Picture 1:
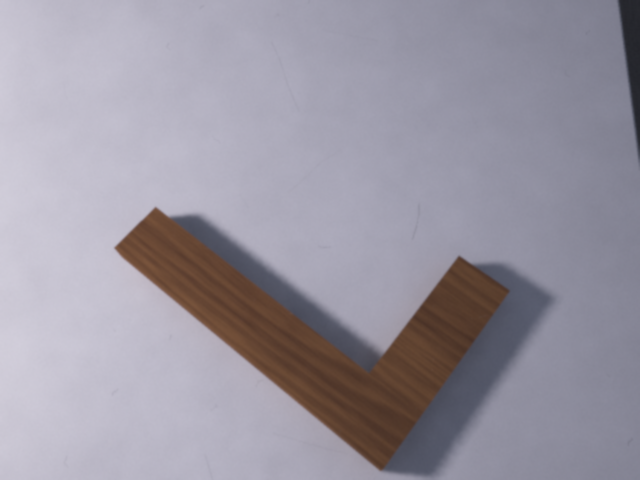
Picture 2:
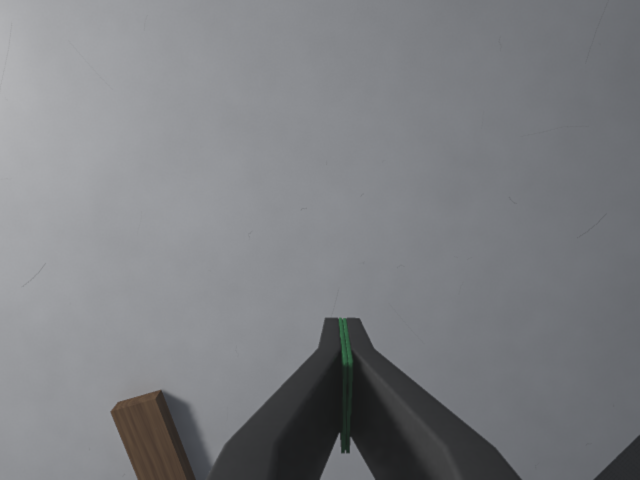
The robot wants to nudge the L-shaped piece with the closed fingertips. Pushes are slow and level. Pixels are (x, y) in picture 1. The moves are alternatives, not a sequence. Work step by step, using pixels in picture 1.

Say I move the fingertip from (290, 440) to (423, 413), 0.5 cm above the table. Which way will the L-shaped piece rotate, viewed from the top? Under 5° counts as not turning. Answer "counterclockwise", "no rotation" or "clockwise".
Center of mass: (315, 331)
Looking along the push, its line passes 4.4 cm right of the center of mass.
Pushing on the right turns it counterclockwise.
Answer: counterclockwise

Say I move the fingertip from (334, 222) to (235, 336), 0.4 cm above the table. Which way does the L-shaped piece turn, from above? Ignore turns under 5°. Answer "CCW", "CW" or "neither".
Center of mass: (315, 331)
Looking along the push, its line passes 2.7 cm right of the center of mass.
Pushing on the right turns it counterclockwise.
Answer: CCW

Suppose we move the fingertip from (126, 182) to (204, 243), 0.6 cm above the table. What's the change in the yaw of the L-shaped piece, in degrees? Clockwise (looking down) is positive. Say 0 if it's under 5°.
Center of mass: (315, 331)
The line of the push goes through the center of mass.
That leaves almost no lever to turn it.
Answer: 0
